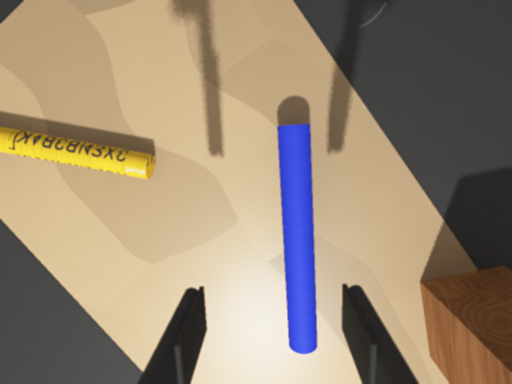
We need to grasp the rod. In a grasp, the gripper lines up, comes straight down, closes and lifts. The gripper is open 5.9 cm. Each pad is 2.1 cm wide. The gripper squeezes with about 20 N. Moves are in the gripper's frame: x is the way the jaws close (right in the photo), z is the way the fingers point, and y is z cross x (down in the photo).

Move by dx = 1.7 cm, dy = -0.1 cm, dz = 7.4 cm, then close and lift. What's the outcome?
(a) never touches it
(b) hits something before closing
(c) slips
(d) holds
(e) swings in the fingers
d
